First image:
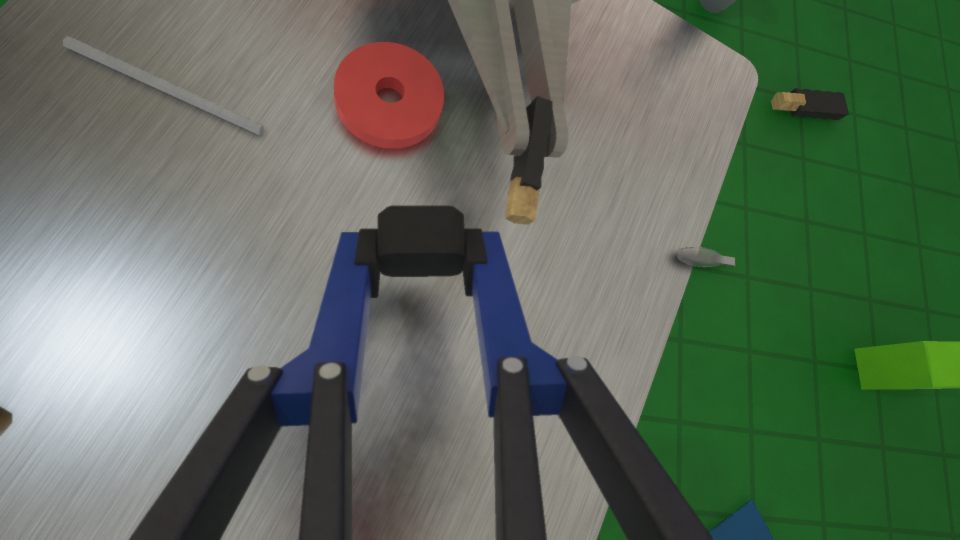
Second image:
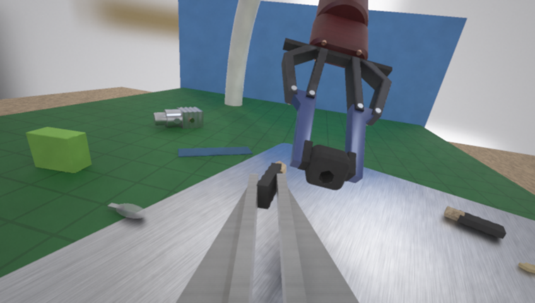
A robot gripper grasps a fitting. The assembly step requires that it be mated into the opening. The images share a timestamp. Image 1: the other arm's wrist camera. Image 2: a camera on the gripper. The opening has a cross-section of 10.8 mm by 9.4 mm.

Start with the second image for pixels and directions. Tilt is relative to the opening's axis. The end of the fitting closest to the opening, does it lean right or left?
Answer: It leans right.
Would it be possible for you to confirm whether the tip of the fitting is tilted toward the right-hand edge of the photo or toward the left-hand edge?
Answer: It is tilted toward the right-hand edge.
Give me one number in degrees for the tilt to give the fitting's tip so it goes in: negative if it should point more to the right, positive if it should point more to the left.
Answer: +8.4°
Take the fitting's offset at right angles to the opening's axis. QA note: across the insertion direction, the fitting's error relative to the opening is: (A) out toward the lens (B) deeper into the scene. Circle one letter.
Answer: A
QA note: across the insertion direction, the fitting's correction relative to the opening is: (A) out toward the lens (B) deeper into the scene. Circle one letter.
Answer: B
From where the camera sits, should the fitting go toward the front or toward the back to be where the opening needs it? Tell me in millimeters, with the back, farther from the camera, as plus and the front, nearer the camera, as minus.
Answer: +11.5 mm
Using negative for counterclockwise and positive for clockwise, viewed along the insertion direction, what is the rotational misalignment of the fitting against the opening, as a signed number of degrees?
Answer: -14.1°
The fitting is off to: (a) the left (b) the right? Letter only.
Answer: a
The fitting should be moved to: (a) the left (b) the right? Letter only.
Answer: b
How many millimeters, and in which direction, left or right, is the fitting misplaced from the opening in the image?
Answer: 30.3 mm, left
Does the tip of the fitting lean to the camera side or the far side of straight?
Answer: It leans to the far side, by 8.9°.
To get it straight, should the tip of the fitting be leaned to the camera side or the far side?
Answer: Lean it 8.9° to the camera side.
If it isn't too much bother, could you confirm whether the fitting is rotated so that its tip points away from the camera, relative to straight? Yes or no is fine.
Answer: Yes
